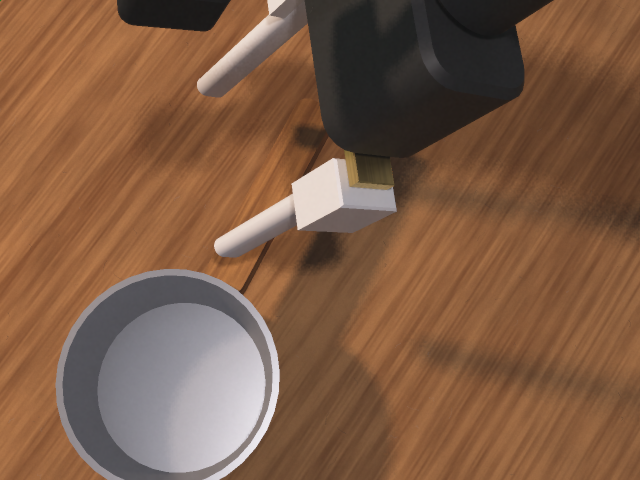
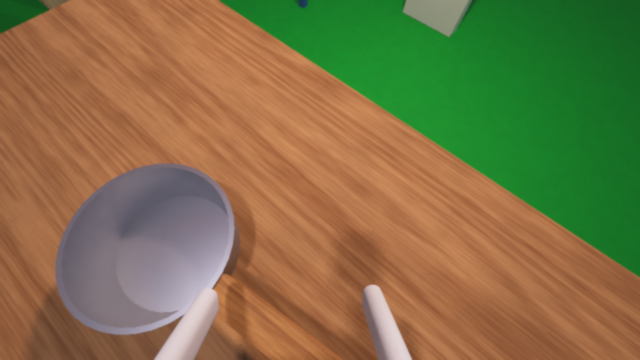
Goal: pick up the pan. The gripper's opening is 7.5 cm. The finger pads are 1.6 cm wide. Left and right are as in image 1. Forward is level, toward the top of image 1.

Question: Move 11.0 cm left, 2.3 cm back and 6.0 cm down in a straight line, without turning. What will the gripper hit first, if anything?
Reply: The pan
